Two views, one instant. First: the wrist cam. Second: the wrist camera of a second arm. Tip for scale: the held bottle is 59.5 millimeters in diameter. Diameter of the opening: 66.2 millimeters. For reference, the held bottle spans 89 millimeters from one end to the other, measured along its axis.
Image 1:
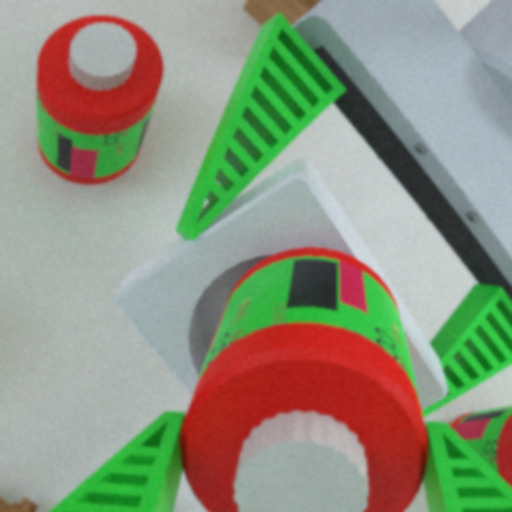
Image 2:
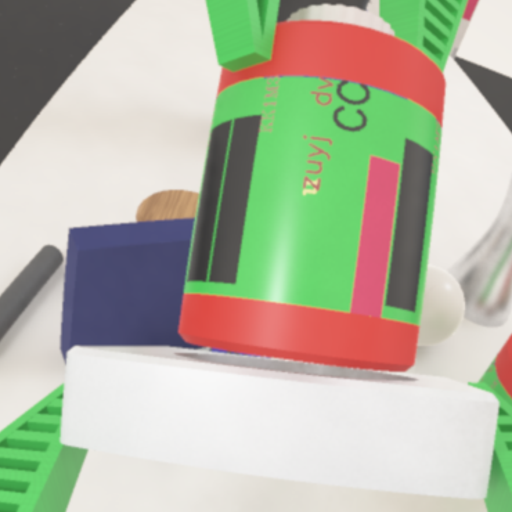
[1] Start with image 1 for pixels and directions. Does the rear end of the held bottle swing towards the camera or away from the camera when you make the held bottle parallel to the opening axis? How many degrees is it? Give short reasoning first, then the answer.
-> Leading end at [311, 330]
50 mm back along its center line: [306, 407]
If it were straight, that would be at [308, 412]
The difference has a component of 5.0 px towards the camera
At about 3.13 px/mm, that's 5.0 / 3.13 = 1.6 mm
Its rear end leans asin(1.6 / 50) = 2° that way, so its leading end points away from the camera
Final answer: 2 degrees away
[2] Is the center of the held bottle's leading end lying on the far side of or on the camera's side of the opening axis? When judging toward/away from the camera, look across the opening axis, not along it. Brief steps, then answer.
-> Image 1: leading end at [311, 330], opening at [283, 345]
Image 2: leading end at [295, 355], opening at [296, 366]
Let g be the gap along the axis, d the offset away from image 1's camera, and s the offset to the right in image 1
s ≈ 9.0 mm
In image 1 it looks -6.0 mm out along the axis: 0.46 g + 0.89 d - 0.04 s = -6.0
In image 2 it looks 2.5 mm out along the axis: 1.0 g + 0.03 d - 0.03 s = 2.5
Solving: g = 3.0 mm, d = -7.9 mm
Final answer: camera's side
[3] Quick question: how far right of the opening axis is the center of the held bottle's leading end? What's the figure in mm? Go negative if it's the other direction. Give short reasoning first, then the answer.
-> Leading end at [311, 330], opening at [283, 345]
Gap along the axis ≈ 3.0 mm
Pushed straight in, it lands at [312, 326]
Its miss has a component of 26.6 px right
Scale that way ≈ 2.95 px/mm
Offset = 26.6 / 2.95 = 9.0 mm
Final answer: 9.0
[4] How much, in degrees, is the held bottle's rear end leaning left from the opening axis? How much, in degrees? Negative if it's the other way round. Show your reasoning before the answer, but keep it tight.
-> Leading end at [311, 330]
50 mm back along its center line: [306, 407]
If it were straight, that would be at [308, 412]
The difference has a component of 2.2 px left
At about 3.73 px/mm, that's 2.2 / 3.73 = 0.6 mm
Its rear end leans asin(0.6 / 50) = 1° that way, so its leading end points right
Final answer: 1
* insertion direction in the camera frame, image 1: [-0.01, -0.46, 0.89]
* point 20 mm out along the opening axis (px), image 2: [304, 292]
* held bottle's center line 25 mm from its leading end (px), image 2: [309, 257]
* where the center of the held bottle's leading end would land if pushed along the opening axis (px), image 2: [294, 367]
